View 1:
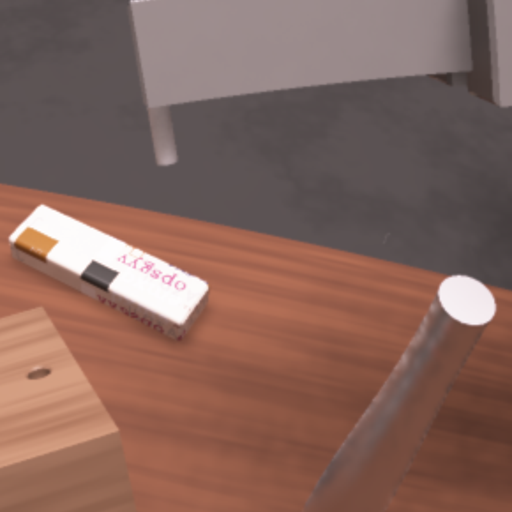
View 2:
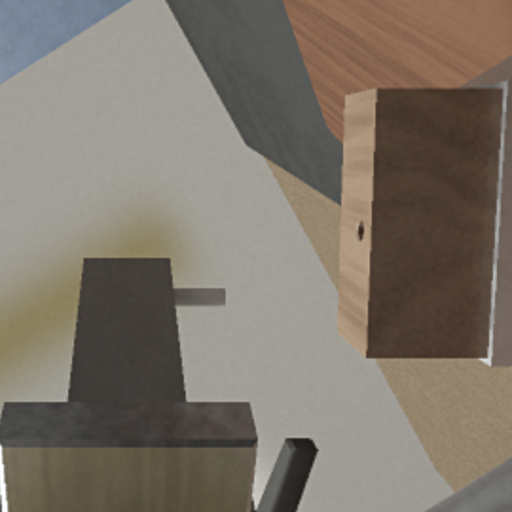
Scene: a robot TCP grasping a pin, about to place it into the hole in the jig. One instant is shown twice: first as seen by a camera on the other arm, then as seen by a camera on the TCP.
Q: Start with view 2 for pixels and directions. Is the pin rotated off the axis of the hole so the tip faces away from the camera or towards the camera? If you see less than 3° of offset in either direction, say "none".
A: none
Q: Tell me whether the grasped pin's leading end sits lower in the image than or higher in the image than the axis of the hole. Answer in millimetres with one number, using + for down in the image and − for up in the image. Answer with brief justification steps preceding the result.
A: Tip at (224, 297), hole at (360, 230)
Gap along the axis ≈ 43.4 mm
Pushed straight in, it lands at (405, 297)
Its miss has a component of 66.4 px down in the image
Scale that way ≈ 3.79 px/mm
Offset = 66.4 / 3.79 = 17.5 mm
Answer: 17.5
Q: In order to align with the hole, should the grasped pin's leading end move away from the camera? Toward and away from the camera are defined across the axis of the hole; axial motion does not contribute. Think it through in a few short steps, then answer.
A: View 2: tip at (224, 297), hole at (360, 230)
View 1: tip at (167, 162), hole at (38, 372)
Let g be the gap along the axis, d the offset away from view 2's camera, and s the offset downward in view 2
s ≈ 17.5 mm
In view 2 it looks 31.0 mm out along the axis: 0.95 g + 0.31 d - 0.01 s = 31.0
In view 1 it looks 35.6 mm across the axis (right is positive): -0.97 d + 0.25 s = 35.6
Solving: g = 43.3 mm, d = -32.2 mm
Answer: Yes
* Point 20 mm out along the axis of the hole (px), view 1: (18, 293)
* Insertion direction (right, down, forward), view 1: [0.16, 0.88, 0.44]
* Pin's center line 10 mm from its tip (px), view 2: (183, 297)
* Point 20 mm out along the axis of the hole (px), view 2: (290, 230)
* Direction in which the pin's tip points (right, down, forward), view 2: [1.00, 0.00, 0.00]
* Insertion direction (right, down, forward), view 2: [1.00, 0.00, 0.00]
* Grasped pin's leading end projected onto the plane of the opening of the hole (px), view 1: (196, 350)
